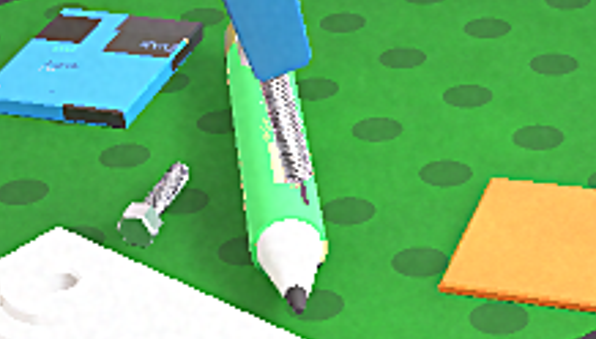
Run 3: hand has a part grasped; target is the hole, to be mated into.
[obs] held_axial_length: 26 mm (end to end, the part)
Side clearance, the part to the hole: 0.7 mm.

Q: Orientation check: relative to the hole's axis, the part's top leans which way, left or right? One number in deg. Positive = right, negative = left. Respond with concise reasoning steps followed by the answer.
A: Tip at [299, 177]
10 mm back along its center line: [284, 121]
If it were straight, that would be at [296, 122]
The difference has a component of 11.0 px left
At about 6.08 px/mm, that's 11.0 / 6.08 = 1.8 mm
Its top leans asin(1.8 / 10) = 10° that way, so its tip points right
So: -10
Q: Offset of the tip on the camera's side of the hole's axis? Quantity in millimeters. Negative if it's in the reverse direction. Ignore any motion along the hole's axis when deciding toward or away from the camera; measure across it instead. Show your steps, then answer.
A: Tip at [299, 177], hole at [58, 279]
Gap along the axis ≈ 12.9 mm
Pushed straight in, it lands at [303, 244]
Its miss has a component of 9.6 px away from the camera
Scale that way ≈ 3.07 px/mm
Offset = 9.6 / 3.07 = 3.1 mm
So: -3.1
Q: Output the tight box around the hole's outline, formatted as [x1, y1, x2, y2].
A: [39, 269, 77, 289]
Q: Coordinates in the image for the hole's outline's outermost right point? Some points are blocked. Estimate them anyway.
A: [77, 277]
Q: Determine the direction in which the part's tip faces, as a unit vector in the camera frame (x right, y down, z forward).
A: [0.24, 0.76, 0.61]
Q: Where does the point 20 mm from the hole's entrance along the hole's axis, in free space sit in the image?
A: [40, 173]
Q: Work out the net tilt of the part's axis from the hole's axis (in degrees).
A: 12
